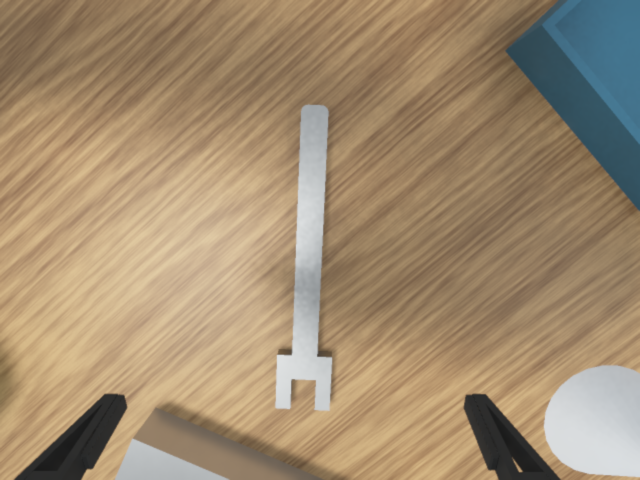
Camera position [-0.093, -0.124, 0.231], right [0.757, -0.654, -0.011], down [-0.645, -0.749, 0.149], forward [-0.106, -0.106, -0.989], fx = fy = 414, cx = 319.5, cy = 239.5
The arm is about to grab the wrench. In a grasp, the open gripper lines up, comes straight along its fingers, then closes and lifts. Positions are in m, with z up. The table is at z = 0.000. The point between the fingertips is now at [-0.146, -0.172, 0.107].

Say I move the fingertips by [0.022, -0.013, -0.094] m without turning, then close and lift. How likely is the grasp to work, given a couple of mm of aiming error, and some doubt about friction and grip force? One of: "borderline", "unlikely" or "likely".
unlikely

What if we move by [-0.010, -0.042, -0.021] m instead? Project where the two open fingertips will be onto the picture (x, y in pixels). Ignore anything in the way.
[209, 464] and [492, 464]

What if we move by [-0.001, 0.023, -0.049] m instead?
[142, 304] and [393, 303]

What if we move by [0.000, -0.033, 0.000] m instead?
[196, 470] and [525, 471]

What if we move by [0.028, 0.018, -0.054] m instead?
[200, 269] and [448, 268]
